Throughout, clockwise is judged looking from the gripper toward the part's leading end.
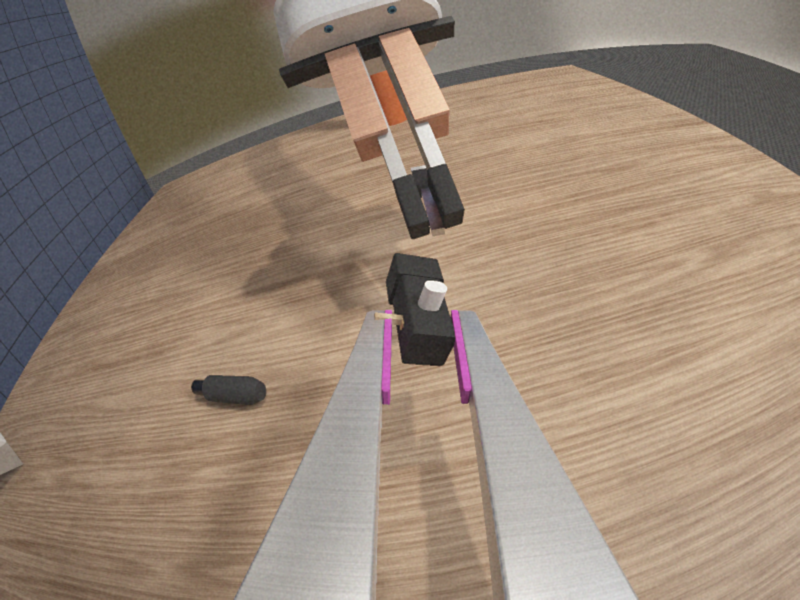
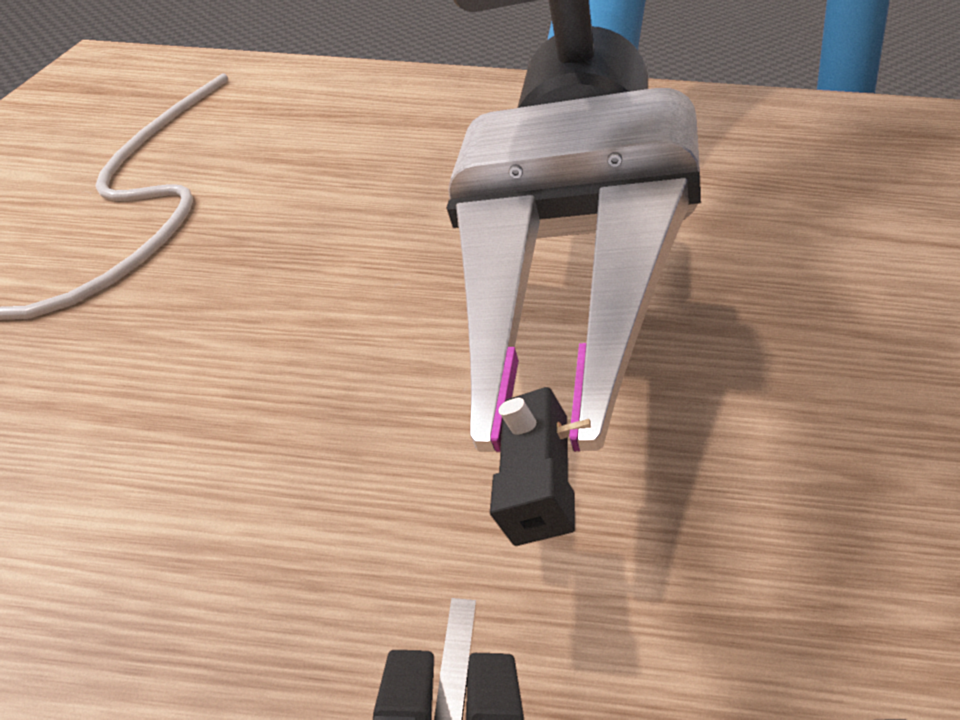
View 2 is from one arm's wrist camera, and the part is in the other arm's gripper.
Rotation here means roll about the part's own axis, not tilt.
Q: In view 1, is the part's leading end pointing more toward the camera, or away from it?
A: Away

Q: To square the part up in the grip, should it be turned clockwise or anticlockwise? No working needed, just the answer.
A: Anticlockwise
